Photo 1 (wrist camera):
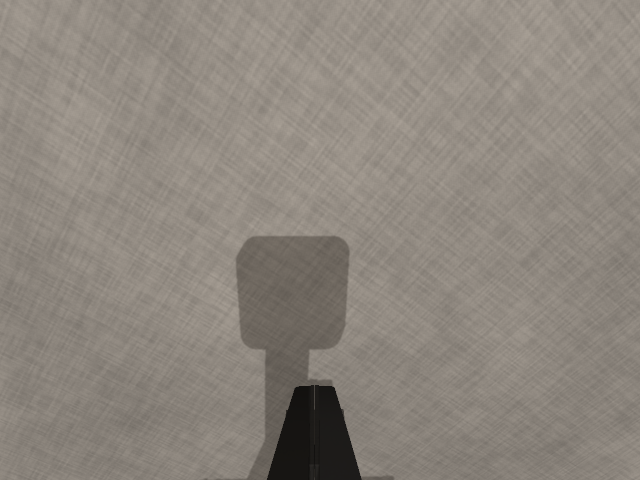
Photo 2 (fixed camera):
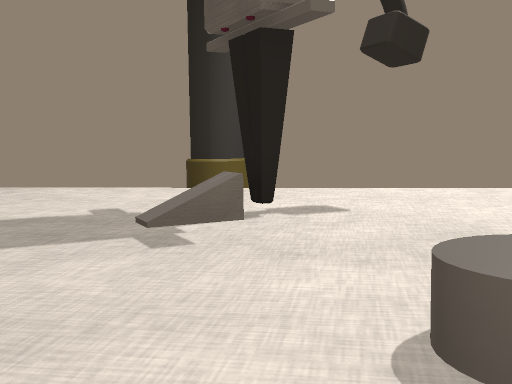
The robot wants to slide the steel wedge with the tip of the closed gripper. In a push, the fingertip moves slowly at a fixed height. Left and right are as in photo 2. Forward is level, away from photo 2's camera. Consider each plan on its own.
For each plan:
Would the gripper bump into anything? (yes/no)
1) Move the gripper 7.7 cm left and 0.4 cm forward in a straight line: yes
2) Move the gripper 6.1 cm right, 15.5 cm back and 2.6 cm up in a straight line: no
